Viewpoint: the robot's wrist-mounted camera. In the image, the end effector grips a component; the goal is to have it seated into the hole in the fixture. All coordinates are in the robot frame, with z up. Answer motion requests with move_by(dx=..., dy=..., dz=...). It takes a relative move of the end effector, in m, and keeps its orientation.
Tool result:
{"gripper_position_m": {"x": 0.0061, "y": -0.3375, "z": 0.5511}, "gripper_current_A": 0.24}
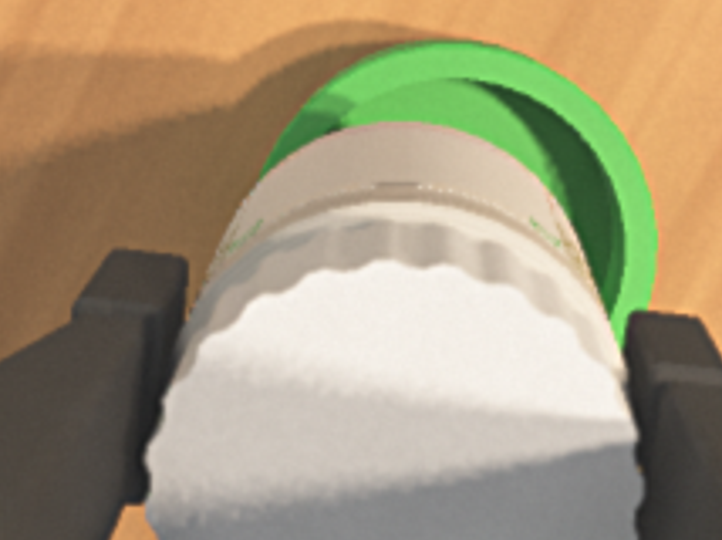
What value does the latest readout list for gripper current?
0.24 A
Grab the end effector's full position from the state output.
{"x": 0.0061, "y": -0.3375, "z": 0.5511}
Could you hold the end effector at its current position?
move_by(dx=0.0000, dy=0.0000, dz=0.0000)
